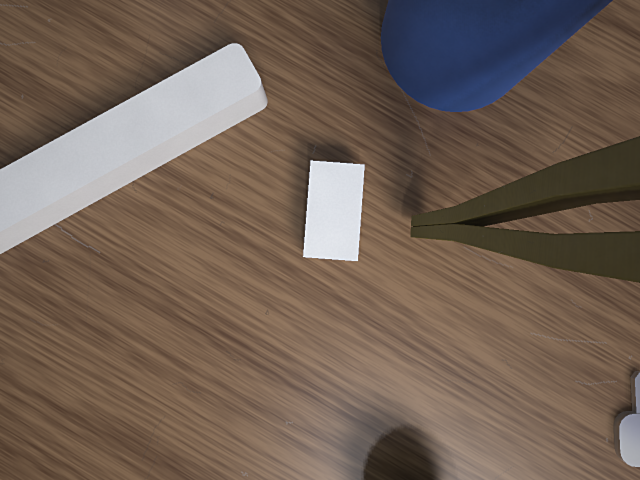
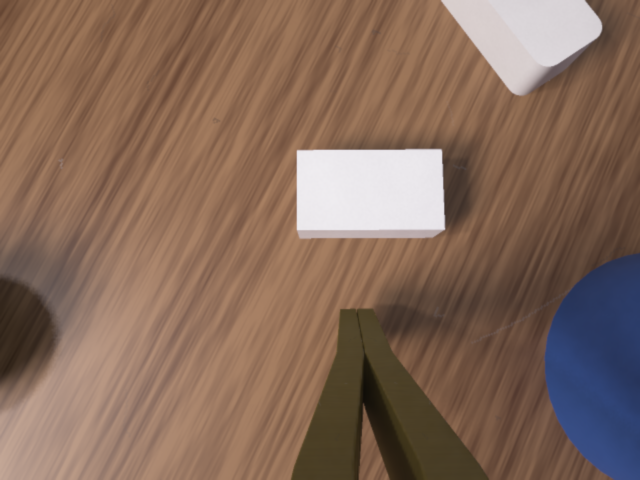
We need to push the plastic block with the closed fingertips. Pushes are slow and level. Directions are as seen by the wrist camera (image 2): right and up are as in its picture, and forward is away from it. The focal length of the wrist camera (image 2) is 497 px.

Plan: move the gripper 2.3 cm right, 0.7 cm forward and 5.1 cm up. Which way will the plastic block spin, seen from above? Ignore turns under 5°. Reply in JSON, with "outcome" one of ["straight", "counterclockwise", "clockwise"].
{"outcome": "counterclockwise"}
